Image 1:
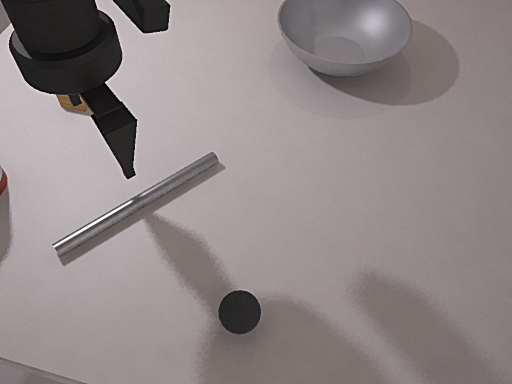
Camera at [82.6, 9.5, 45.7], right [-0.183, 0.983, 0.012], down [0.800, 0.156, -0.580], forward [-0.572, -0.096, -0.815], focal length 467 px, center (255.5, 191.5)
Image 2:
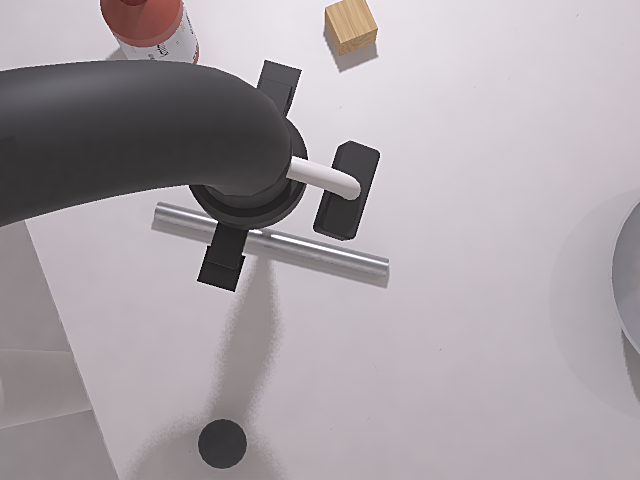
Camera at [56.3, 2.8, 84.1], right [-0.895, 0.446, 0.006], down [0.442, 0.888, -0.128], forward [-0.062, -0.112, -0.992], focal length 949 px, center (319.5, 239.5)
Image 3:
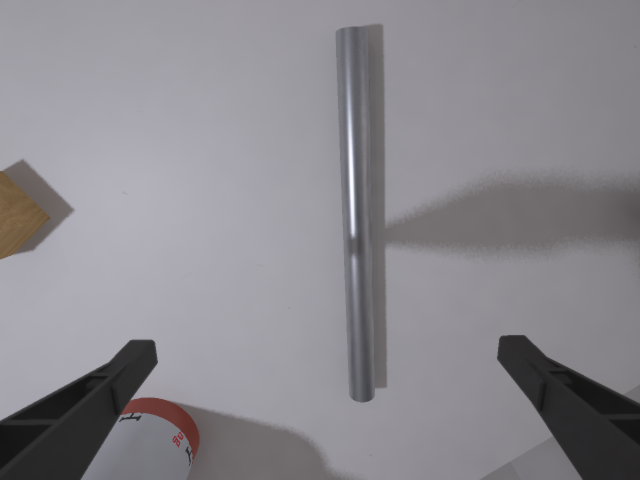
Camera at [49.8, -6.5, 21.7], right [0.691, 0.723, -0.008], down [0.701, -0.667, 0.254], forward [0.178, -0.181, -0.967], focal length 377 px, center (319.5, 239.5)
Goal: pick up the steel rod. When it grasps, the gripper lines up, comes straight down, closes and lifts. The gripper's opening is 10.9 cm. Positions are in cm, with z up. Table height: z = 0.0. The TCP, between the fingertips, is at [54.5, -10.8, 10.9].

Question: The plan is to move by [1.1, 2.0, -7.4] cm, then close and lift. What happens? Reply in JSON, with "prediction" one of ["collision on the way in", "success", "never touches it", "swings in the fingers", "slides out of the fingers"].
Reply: {"prediction": "never touches it"}

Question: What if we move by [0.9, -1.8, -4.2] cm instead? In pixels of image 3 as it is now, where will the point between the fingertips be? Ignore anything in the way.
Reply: [309, 337]

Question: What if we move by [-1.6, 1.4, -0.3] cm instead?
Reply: [323, 283]

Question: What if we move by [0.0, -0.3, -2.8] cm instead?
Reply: [320, 316]

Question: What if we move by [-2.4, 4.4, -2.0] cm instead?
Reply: [371, 193]

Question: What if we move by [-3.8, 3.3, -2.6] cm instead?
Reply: [319, 182]

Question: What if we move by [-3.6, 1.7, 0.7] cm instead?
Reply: [281, 242]

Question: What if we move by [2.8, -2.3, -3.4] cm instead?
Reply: [332, 382]

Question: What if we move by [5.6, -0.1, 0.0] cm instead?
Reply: [434, 455]
